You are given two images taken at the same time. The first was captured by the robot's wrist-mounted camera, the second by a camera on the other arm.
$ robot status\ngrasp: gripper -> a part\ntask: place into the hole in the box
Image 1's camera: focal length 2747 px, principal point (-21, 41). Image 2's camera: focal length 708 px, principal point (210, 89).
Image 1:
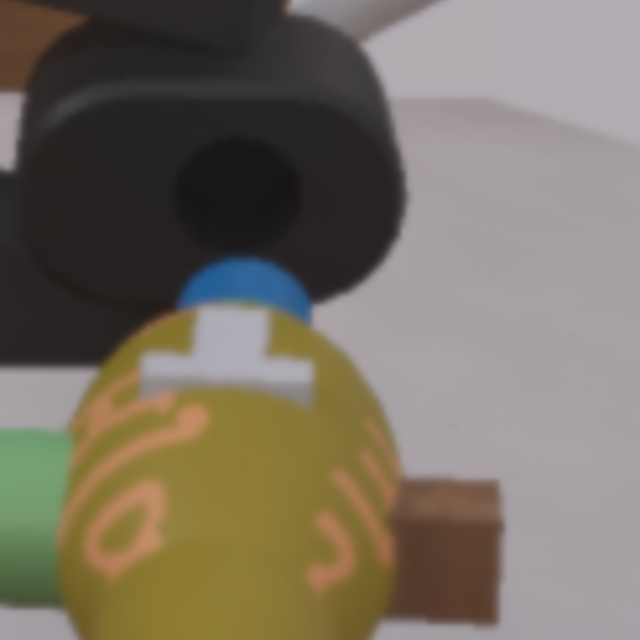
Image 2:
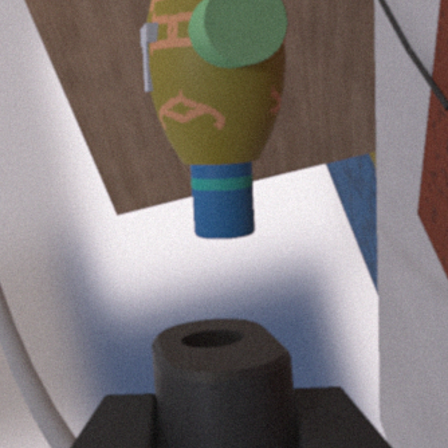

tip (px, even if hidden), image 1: (245, 318)
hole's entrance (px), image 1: (237, 197)
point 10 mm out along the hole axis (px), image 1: (242, 257)
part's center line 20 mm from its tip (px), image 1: (230, 473)
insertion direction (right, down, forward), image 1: [0.06, -0.31, 0.95]
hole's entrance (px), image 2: (212, 338)
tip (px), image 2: (224, 233)
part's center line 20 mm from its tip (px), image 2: (216, 81)
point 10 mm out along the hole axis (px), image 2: (206, 260)
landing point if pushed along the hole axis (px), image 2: (232, 335)
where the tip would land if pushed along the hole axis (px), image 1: (238, 236)
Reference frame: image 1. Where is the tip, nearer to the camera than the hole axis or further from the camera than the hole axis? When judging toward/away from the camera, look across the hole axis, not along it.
further
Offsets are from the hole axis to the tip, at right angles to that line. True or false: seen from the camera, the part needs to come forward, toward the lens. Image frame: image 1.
True
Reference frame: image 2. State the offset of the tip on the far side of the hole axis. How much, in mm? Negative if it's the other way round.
1
